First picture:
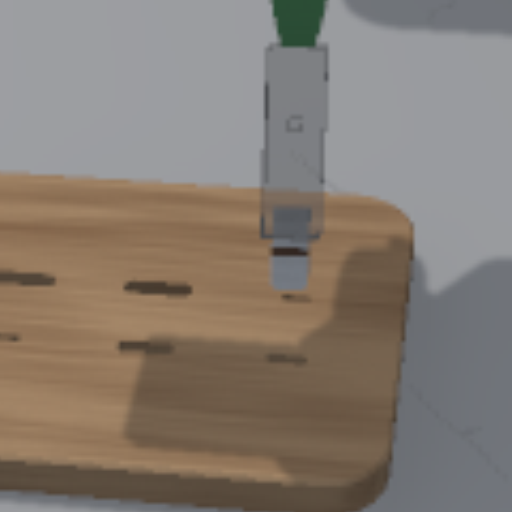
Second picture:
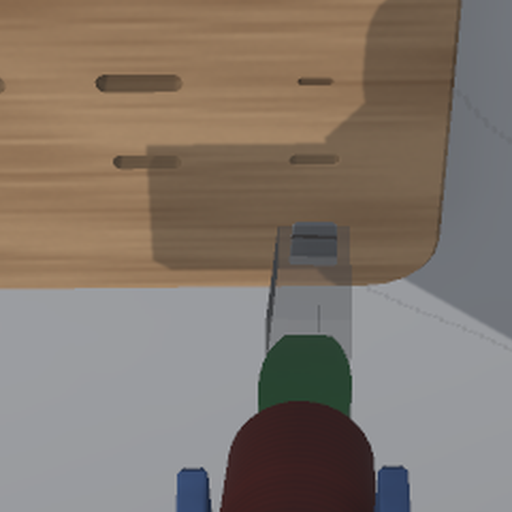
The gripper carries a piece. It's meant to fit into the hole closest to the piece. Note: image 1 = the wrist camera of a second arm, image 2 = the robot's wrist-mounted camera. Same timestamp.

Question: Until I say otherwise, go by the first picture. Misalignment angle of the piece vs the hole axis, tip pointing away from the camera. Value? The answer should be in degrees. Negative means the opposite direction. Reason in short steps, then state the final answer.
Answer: If it were straight, the piece would be seen about 51° from end-on
It's seen about 80° from end-on
Its rear end leans 80 - 51 = 29° further from the camera, so its tip points nearer to the camera
Final answer: -29

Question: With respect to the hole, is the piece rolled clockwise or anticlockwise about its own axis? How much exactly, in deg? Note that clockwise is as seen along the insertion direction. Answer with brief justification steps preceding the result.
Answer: Across its tip, its midline runs from (273, 288) to (304, 289)
Matched to the hole, that would run from (273, 288) to (304, 289)
So it's rolled about 0°
Final answer: 0°
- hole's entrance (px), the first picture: (287, 358)
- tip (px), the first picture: (289, 289)
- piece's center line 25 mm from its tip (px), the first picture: (298, 34)
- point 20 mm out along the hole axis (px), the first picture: (293, 202)
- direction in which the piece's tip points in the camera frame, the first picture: [0.00, 0.94, 0.34]
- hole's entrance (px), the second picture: (315, 160)
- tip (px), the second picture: (315, 224)
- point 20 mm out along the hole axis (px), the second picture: (320, 345)
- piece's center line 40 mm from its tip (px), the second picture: (301, 460)
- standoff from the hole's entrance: 8.4 mm
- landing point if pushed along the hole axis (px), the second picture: (313, 152)
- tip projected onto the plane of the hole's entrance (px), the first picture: (286, 351)

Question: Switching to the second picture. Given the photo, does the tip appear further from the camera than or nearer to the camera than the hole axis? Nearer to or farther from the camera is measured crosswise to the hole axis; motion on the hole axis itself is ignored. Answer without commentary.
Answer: nearer

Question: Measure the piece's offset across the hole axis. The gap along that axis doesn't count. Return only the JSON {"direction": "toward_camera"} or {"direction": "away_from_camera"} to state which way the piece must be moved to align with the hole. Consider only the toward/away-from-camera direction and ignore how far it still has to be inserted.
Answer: {"direction": "away_from_camera"}
